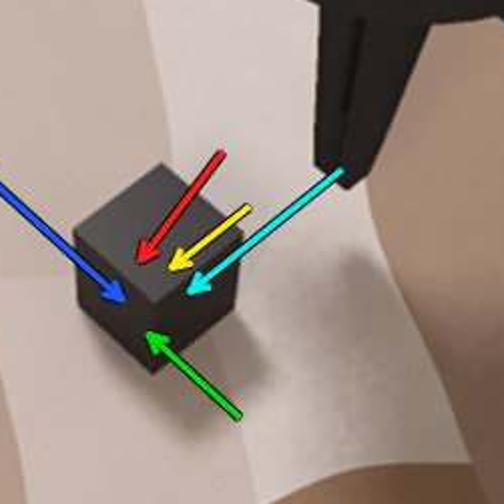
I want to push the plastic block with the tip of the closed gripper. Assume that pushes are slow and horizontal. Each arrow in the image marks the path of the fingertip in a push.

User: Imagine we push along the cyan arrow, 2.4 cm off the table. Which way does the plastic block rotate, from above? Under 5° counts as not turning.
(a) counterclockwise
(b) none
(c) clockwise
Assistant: c
